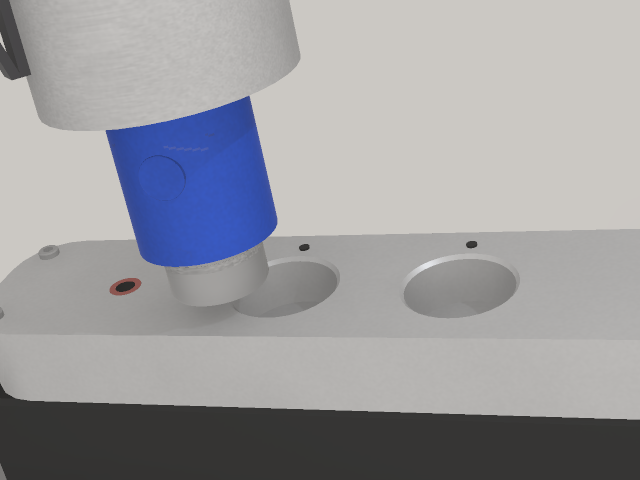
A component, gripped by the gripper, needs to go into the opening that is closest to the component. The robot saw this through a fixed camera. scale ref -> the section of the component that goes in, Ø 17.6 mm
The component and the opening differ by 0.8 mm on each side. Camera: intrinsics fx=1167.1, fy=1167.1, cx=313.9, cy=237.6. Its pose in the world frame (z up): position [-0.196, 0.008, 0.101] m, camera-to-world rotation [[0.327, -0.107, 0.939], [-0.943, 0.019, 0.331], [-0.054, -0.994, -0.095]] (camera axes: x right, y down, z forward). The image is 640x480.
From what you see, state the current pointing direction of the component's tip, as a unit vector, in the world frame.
[0.34, -0.03, -0.94]
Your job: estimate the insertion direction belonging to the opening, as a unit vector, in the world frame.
[0.41, 0.00, -0.91]
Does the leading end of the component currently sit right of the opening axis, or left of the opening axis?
left
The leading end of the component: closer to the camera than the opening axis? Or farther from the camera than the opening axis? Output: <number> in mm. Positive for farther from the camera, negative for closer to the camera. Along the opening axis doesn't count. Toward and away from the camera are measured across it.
-1
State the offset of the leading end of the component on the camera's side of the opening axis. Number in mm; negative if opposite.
+1
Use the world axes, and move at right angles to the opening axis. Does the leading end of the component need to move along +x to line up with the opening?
yes
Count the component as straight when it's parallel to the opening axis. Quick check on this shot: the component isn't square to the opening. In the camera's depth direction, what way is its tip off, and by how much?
Toward the camera, 5°
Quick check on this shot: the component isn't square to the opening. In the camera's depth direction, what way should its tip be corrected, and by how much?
Away from the camera, 5°
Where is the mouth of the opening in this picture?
(283,285)
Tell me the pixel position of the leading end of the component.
(221,283)
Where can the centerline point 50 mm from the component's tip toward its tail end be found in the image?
(150,6)
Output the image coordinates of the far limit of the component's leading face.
(217,264)
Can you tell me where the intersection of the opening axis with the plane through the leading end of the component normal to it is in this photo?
(279,267)
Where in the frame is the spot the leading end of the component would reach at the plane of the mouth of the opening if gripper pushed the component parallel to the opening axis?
(225,301)
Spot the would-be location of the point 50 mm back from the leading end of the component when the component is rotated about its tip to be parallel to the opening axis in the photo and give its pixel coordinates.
(151,12)
